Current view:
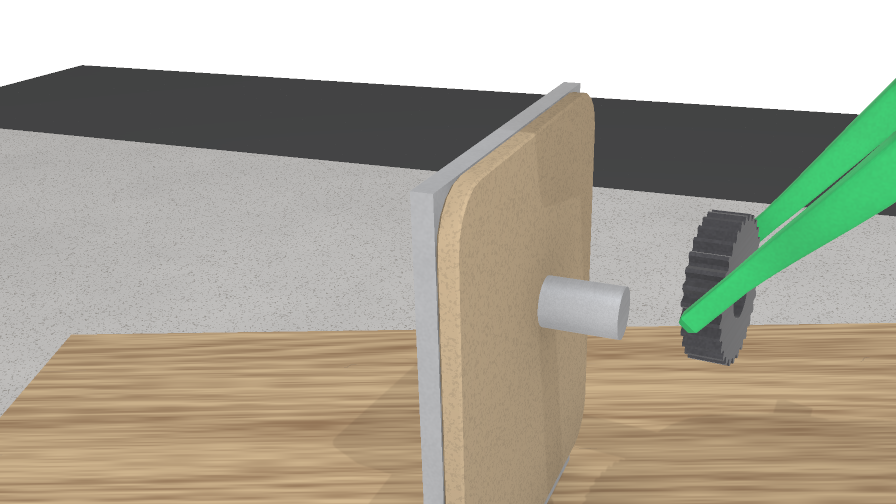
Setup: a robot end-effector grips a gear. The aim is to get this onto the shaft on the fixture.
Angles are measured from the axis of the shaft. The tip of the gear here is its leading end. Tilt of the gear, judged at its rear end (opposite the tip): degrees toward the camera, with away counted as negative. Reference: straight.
8°
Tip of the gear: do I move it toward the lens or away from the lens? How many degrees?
Toward the lens, 8°
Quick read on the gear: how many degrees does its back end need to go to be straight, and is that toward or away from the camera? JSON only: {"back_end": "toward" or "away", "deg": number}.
{"back_end": "away", "deg": 8}
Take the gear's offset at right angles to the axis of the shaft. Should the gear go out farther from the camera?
No
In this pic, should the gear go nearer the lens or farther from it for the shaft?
Nearer
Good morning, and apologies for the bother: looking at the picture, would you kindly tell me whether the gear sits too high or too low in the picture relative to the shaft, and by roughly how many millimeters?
Too high, by 10 mm
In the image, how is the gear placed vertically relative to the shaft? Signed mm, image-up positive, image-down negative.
+10 mm
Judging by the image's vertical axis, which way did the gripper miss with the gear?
Up
